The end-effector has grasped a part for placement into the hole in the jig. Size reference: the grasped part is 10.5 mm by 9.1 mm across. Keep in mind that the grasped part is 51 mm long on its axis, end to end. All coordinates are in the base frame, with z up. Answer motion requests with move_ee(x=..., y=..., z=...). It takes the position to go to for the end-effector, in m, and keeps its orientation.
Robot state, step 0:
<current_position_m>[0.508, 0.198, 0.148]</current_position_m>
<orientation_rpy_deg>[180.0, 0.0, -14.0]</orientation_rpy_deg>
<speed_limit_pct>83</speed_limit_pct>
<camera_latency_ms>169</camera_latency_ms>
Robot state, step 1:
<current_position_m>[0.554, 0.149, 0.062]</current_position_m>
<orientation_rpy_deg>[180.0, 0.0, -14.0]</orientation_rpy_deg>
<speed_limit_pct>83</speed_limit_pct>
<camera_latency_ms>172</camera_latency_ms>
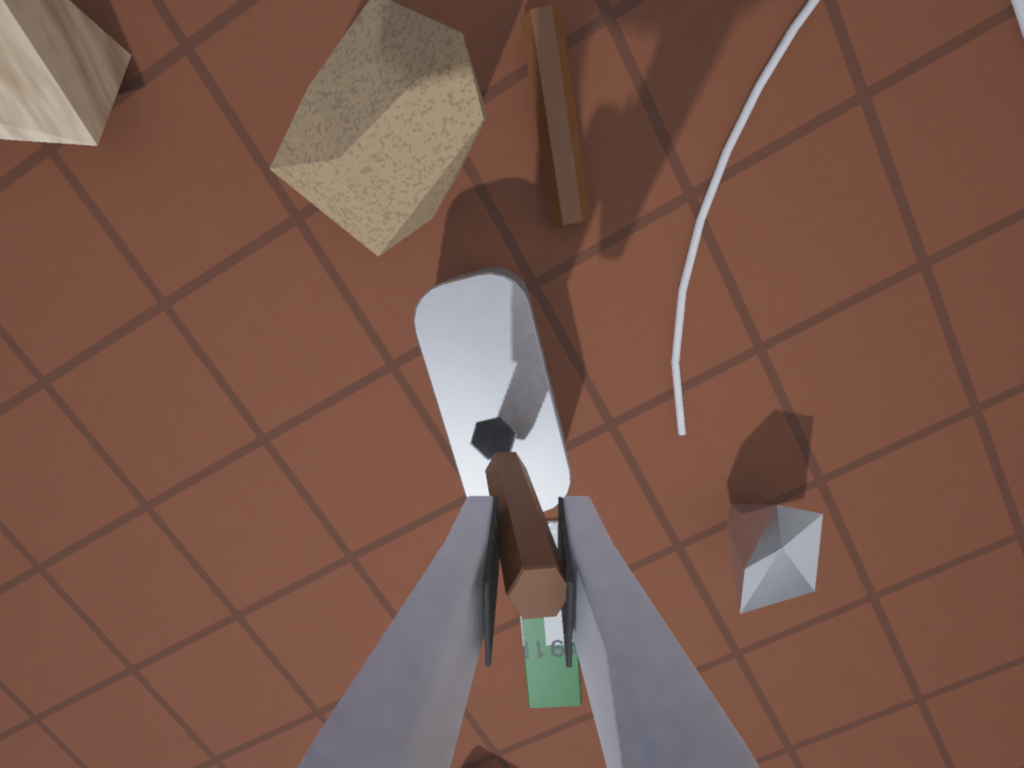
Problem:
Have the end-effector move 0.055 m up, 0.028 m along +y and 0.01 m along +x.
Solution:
move_ee(x=0.564, y=0.177, z=0.117)
